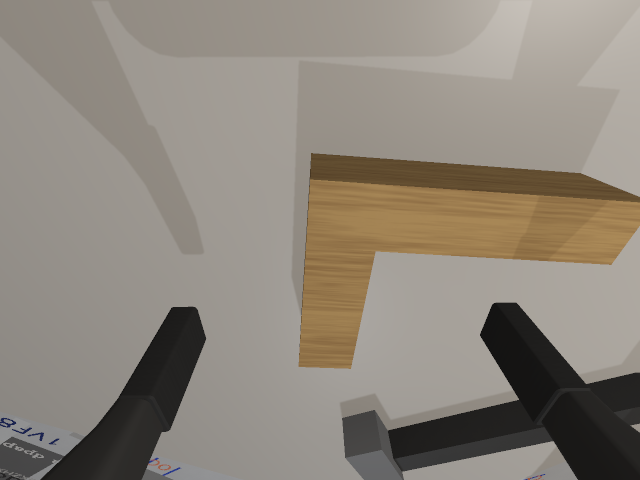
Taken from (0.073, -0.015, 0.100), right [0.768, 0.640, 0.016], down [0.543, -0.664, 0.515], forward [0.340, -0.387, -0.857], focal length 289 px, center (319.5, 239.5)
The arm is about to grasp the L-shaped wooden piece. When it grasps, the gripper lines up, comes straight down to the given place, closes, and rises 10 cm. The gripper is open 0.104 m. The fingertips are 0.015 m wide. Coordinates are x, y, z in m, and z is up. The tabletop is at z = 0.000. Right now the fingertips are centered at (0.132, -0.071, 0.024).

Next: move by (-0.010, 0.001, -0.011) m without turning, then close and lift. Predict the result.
It's held firmly, and lifts cleanly.

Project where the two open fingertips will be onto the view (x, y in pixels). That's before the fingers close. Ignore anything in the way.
(189, 289) and (457, 285)

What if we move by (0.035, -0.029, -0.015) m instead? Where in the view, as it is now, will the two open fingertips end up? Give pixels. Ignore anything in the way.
(248, 363) and (458, 360)

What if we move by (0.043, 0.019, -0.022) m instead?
(323, 305) and (549, 302)
